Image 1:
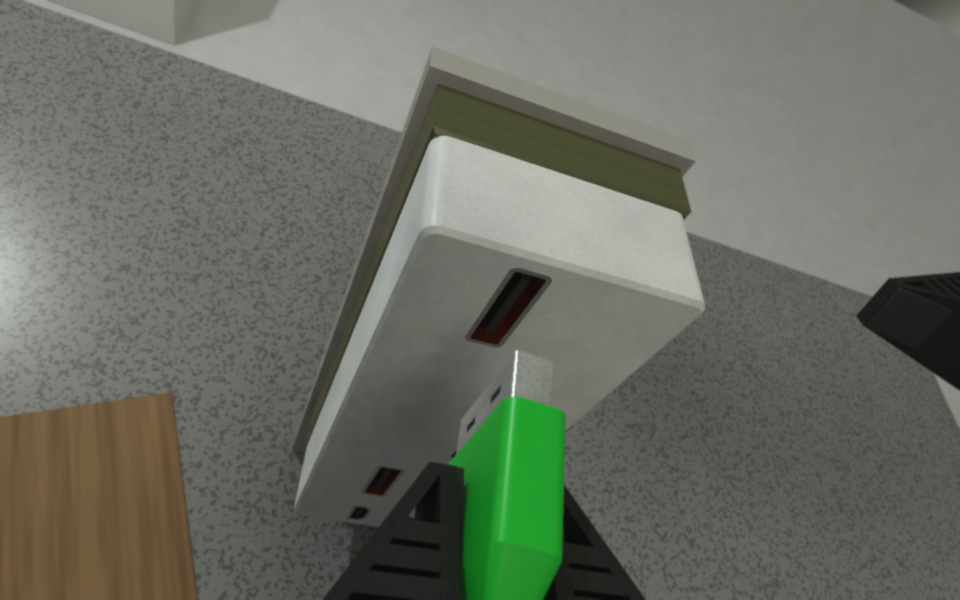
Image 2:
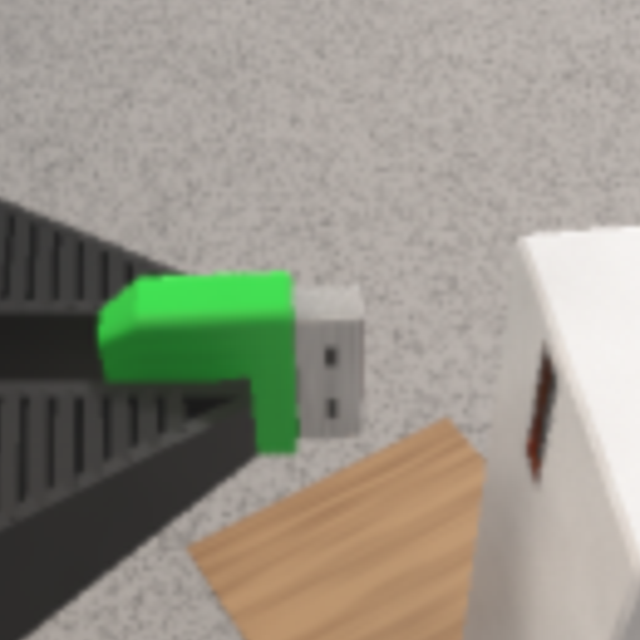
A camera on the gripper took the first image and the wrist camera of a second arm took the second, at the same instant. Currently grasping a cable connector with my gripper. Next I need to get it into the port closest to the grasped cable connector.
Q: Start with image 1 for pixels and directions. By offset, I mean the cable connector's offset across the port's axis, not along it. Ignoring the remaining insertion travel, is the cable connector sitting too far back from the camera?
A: No.
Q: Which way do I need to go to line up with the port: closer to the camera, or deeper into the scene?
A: Deeper into the scene.
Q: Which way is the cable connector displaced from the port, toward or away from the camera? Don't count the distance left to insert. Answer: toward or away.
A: toward
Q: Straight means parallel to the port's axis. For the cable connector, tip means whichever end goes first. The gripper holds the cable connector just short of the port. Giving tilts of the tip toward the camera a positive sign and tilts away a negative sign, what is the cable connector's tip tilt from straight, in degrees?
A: -3°
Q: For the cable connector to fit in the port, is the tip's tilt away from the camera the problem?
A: Yes
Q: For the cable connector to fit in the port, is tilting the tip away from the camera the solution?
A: No
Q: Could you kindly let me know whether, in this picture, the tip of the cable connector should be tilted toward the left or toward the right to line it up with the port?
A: The tip should be tilted toward the left.
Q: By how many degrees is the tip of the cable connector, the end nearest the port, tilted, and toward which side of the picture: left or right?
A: 5° to the right
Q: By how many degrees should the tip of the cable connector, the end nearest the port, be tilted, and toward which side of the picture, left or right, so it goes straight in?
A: 5° to the left
